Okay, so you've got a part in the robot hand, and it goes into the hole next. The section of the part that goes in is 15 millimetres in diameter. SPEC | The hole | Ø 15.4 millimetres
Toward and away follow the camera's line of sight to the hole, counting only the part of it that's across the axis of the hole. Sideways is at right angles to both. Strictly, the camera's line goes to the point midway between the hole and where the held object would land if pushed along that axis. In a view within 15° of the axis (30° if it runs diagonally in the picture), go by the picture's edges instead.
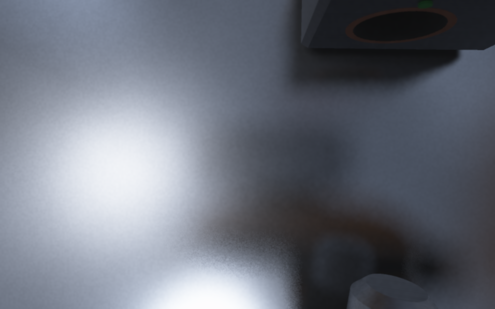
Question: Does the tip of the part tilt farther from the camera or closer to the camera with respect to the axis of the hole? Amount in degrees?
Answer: Closer, 3°

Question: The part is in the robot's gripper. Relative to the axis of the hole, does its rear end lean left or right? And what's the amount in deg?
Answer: Left, 9°

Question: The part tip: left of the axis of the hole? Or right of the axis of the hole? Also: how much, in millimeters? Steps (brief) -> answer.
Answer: Tip at (395, 286), hole at (398, 27)
Gap along the axis ≈ 45.7 mm
Pushed straight in, it lands at (399, 29)
Its miss has a component of 1.7 px right
Scale that way ≈ 6.13 px/mm
Offset = 1.7 / 6.13 = 0.3 mm
Answer: Right, 0.3 mm

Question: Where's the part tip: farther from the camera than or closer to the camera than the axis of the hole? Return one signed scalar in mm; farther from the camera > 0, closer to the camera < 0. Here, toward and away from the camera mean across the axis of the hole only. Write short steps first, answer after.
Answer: Tip at (395, 286), hole at (398, 27)
Gap along the axis ≈ 45.7 mm
Pushed straight in, it lands at (399, 29)
Its miss has a component of 1.7 px farther from the camera
Scale that way ≈ 1.83 px/mm
Offset = 1.7 / 1.83 = 0.9 mm
Answer: 0.9

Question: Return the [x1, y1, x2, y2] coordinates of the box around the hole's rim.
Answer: [353, 10, 447, 41]

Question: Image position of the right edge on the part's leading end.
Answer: (428, 295)

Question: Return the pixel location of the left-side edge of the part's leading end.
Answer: (365, 278)

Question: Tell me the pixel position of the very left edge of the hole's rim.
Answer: (353, 32)

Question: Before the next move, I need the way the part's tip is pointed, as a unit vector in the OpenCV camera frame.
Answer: [0.14, -0.99, -0.10]

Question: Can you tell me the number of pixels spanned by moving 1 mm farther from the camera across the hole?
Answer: 1.9

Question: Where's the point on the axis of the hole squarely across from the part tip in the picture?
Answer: (394, 288)
